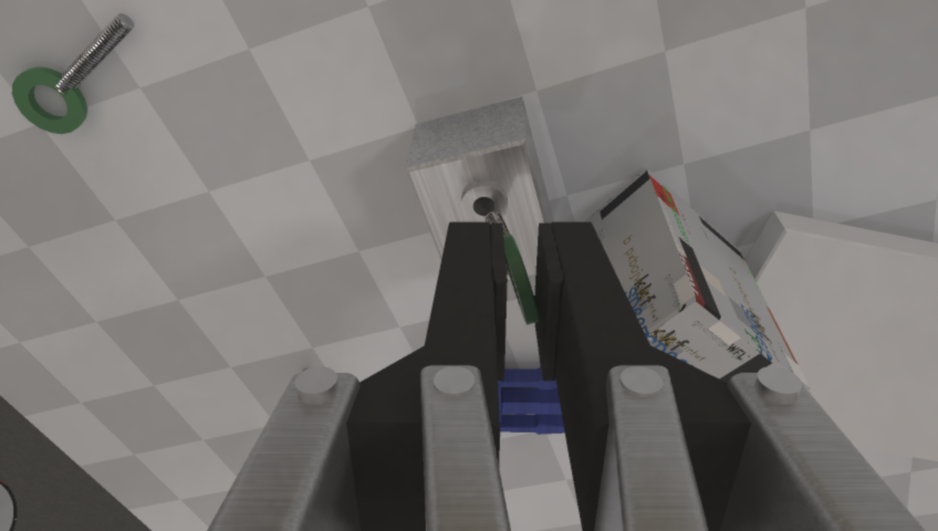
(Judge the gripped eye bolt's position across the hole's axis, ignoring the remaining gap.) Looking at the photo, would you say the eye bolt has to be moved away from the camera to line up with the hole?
No
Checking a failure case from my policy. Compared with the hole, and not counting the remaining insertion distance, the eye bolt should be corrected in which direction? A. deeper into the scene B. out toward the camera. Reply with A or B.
B
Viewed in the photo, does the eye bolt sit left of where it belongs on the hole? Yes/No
No
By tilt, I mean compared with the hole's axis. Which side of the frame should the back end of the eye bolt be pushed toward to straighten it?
Left
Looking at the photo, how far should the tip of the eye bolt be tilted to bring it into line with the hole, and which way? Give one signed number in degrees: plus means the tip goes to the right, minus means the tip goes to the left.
8°
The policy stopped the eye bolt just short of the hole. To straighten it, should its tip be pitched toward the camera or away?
Its tip should be pitched toward the camera.
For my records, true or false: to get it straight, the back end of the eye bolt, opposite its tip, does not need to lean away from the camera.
False
